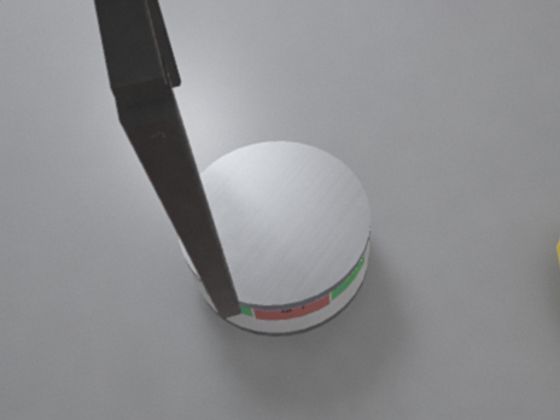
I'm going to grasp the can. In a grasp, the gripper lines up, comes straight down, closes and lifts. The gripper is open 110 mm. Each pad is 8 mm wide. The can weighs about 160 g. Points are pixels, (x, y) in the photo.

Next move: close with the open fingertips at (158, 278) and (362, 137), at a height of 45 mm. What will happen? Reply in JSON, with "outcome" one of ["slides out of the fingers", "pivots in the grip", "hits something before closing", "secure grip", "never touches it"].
{"outcome": "never touches it"}
